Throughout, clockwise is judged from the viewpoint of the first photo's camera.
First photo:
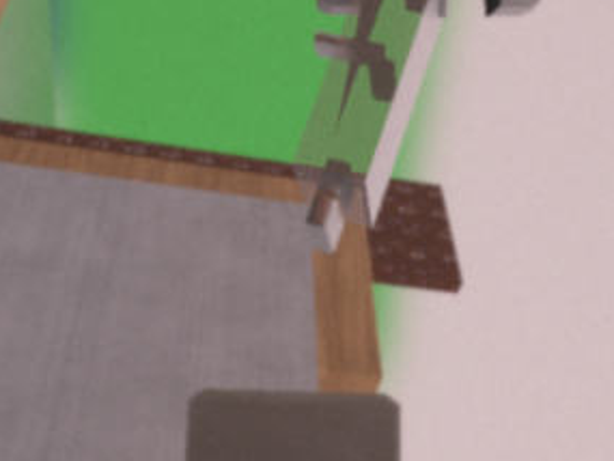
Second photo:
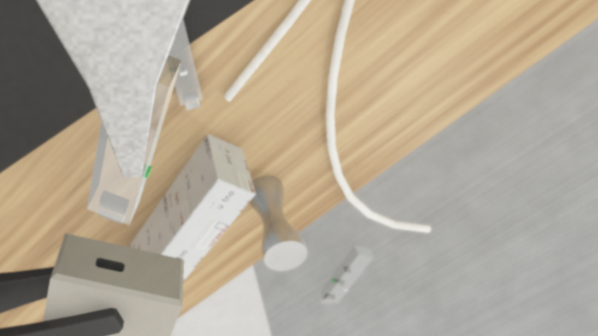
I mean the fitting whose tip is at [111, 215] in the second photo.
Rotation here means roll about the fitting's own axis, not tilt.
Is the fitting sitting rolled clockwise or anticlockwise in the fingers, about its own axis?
Anticlockwise
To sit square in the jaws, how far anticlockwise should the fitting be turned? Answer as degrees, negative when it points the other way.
-14
